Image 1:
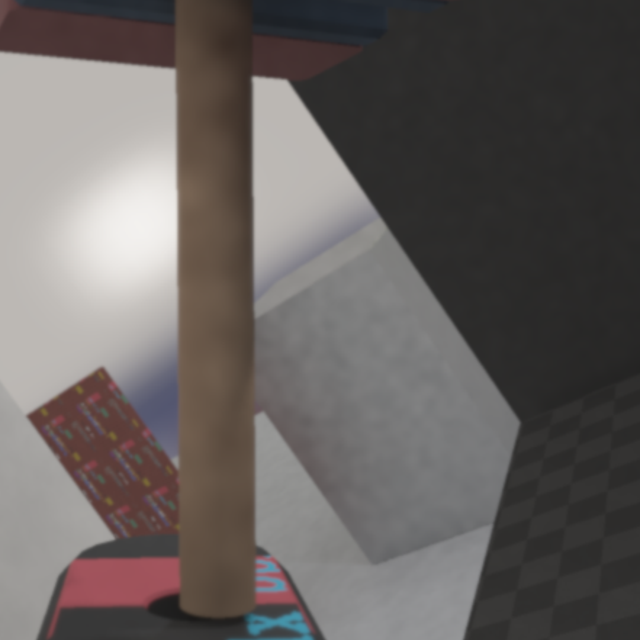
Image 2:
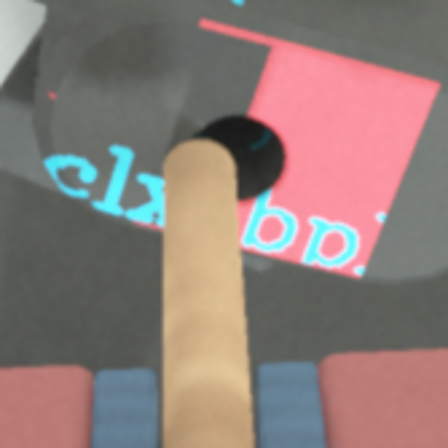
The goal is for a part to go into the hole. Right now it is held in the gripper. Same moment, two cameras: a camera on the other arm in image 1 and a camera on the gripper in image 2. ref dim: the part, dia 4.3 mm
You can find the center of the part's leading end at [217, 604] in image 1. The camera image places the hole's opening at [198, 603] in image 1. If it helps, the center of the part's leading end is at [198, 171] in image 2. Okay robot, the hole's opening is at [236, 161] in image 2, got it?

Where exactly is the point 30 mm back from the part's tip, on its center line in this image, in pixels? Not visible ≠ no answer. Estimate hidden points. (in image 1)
[214, 64]
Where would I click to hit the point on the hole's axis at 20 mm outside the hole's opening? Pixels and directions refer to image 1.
[195, 258]
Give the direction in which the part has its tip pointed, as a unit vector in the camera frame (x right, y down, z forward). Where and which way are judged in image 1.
[0.01, 1.00, 0.01]
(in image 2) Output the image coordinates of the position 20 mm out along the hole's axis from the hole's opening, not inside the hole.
[251, 357]
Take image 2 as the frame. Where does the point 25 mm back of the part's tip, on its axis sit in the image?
[208, 433]
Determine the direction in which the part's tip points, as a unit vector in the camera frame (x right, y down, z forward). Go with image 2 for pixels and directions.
[-0.08, -0.48, 0.87]
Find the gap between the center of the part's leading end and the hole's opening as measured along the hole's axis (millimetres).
1 mm
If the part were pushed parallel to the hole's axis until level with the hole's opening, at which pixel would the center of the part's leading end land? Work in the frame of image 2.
[198, 166]
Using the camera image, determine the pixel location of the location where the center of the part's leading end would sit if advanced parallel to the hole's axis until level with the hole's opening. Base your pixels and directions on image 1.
[218, 614]
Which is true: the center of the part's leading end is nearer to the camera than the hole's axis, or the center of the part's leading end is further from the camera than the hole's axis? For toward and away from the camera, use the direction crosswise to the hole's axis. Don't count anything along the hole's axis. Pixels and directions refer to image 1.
nearer
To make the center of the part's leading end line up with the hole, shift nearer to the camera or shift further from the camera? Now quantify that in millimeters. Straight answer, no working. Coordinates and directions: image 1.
further, 2 mm
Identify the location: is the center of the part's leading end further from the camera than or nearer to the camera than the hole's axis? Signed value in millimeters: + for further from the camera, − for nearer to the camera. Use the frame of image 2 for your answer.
0
